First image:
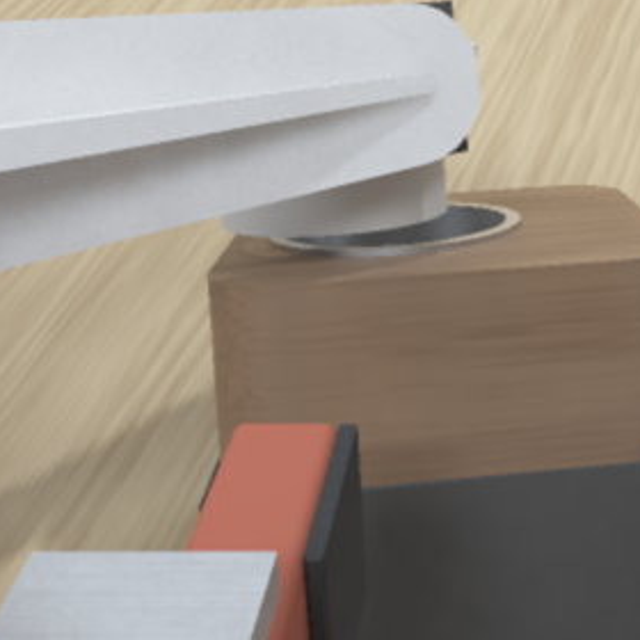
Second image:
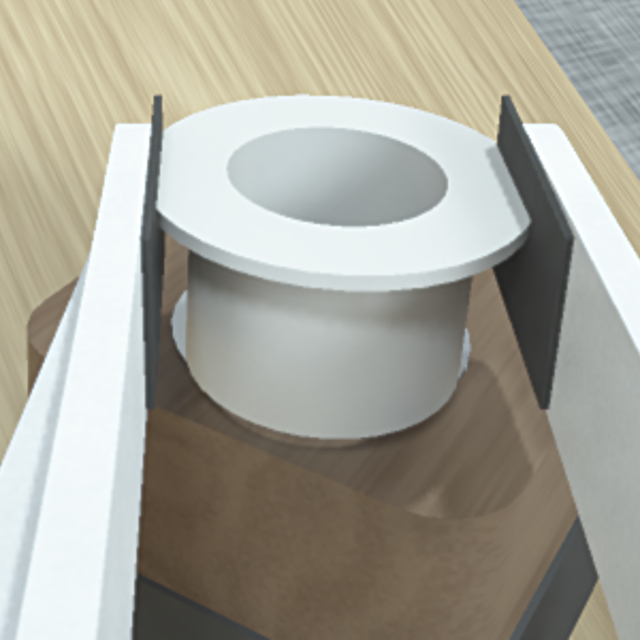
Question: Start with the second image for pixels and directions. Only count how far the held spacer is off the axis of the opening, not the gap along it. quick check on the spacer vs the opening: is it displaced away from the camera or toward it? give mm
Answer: toward the camera, 11 mm
